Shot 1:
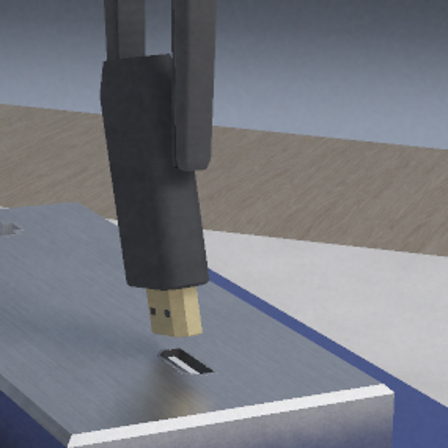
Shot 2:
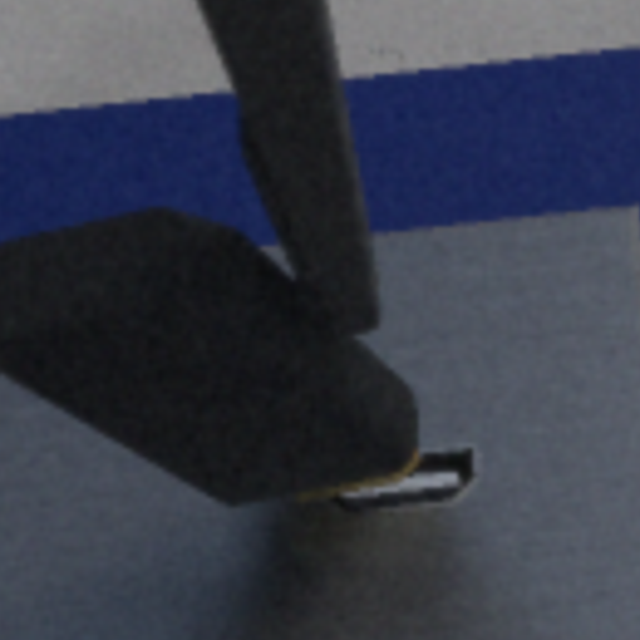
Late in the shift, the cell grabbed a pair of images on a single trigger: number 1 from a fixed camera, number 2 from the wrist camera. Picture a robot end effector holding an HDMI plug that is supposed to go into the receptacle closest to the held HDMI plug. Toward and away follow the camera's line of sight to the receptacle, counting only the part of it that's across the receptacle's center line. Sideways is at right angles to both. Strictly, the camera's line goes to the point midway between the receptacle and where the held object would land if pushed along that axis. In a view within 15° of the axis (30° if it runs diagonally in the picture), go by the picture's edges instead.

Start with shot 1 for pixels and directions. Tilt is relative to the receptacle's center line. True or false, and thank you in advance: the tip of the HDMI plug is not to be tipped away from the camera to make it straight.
False

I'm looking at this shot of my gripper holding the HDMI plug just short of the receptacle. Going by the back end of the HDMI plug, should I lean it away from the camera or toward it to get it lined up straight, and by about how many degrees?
Toward the camera, 10°

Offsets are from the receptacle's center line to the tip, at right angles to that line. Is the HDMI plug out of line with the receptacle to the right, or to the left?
left

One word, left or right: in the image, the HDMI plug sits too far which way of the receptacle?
left

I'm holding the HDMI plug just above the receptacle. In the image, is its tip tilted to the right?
Yes

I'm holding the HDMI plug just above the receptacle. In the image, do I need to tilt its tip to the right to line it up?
No

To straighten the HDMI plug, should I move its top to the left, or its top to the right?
Top to the right

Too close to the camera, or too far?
Too far.
